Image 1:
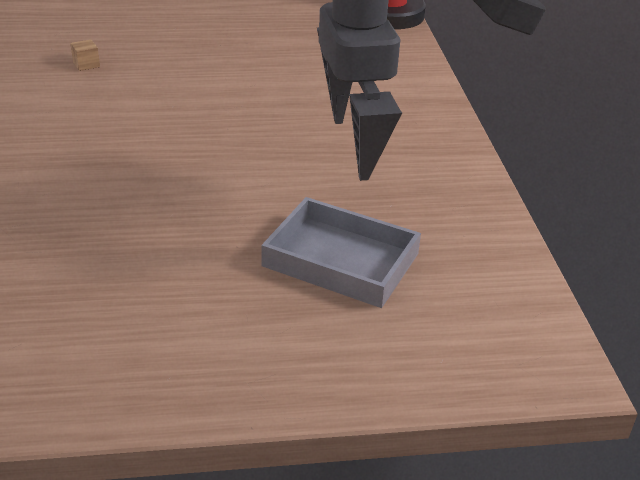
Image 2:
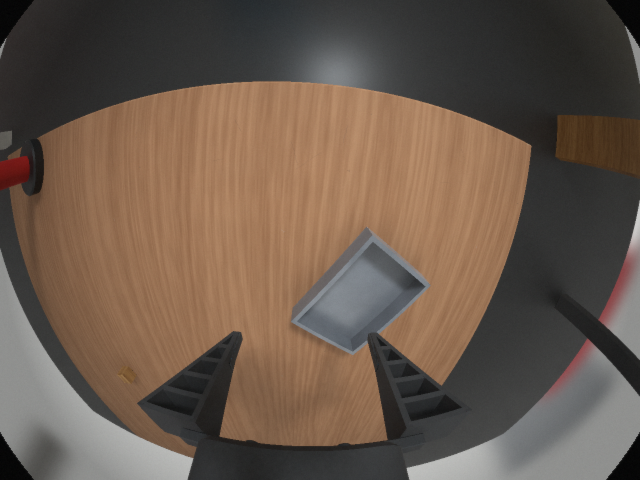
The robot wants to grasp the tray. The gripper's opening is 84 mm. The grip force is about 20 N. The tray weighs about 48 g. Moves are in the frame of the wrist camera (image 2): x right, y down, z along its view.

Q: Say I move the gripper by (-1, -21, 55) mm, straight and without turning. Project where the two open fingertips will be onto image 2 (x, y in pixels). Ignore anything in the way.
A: (258, 289) and (354, 290)

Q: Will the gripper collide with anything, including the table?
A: No.

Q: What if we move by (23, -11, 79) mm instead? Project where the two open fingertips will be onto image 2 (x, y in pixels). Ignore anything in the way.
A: (289, 294) and (375, 293)

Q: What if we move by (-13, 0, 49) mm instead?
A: (245, 313) and (341, 314)
